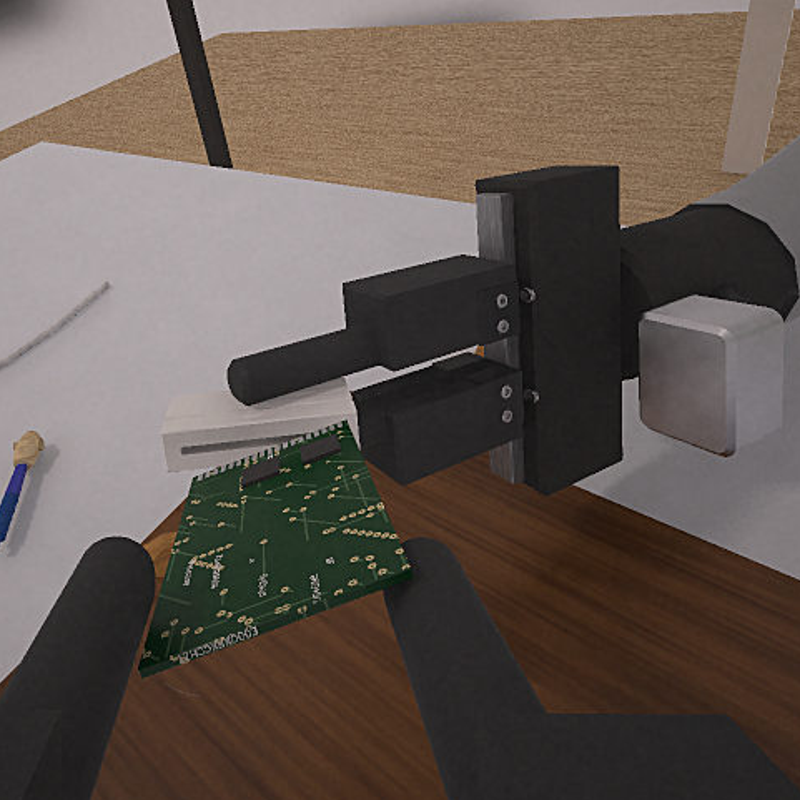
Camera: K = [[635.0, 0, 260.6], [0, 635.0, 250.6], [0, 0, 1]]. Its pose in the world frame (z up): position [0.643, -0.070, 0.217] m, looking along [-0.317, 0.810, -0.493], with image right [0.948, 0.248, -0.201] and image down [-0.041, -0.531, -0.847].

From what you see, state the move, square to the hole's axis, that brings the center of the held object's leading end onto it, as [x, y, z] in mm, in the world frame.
[-2.3, -0.7, 0.3]
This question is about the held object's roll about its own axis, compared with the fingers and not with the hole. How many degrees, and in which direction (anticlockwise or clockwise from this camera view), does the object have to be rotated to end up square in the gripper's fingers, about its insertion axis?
21°, clockwise
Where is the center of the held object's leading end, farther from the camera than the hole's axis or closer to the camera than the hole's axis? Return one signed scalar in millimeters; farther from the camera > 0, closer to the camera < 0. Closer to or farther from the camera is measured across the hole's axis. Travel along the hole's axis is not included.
-0.1
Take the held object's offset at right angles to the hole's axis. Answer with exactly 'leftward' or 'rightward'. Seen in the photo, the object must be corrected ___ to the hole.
leftward
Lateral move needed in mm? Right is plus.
-2.4 mm
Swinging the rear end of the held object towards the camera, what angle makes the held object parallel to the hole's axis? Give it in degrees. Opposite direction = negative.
-9
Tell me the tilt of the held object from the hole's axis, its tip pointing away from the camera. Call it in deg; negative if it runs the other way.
9
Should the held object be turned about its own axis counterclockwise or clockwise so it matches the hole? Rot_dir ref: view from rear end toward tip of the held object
clockwise
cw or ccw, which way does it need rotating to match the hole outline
cw
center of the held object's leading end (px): (270, 451)
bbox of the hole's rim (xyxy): [180, 429, 341, 455]
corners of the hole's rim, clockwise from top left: (180, 447), (340, 429), (341, 437), (181, 455)
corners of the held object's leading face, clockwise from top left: (193, 476), (345, 419), (348, 425), (196, 482)
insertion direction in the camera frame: [-0.01, -0.18, 0.98]
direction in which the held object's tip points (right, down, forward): [0.01, -0.03, 1.00]
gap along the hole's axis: 4.9 mm
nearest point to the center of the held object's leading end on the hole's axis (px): (260, 452)
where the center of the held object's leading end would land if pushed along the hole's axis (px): (270, 441)
